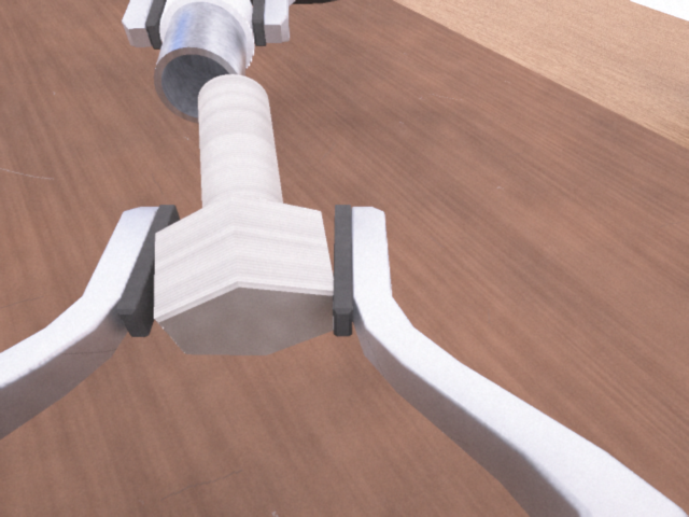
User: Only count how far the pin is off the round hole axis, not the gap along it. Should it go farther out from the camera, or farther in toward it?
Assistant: Farther out from the camera, 3.4 mm.
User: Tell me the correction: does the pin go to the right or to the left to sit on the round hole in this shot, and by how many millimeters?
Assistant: To the left, 6.4 millimeters
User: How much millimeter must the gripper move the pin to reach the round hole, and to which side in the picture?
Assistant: 6.4 mm to the left
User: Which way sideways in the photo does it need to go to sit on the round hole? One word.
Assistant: left
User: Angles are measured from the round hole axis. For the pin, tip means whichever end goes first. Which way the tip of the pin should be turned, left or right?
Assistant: It should be turned to the right.
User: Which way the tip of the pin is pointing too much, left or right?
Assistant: It points too much to the left.
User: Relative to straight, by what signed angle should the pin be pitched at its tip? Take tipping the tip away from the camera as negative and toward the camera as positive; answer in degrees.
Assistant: -6°
